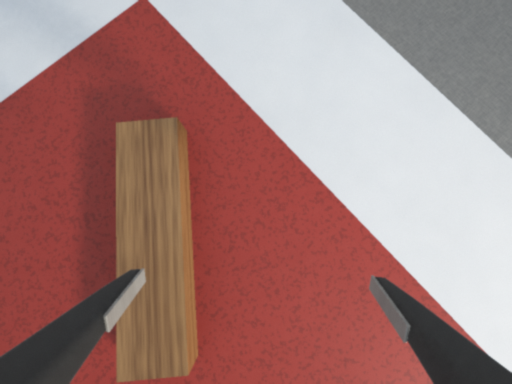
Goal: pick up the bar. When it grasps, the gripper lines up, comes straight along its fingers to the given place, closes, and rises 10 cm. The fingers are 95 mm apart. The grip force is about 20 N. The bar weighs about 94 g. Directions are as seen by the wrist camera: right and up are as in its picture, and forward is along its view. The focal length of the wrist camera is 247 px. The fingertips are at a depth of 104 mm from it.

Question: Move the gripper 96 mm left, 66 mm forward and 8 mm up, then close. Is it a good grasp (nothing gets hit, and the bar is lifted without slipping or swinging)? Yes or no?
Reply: No

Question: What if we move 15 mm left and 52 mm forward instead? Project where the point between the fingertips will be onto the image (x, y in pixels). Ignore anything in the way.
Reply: [233, 249]

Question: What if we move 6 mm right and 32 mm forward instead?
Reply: [267, 258]

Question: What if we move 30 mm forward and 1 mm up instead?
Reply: [256, 258]
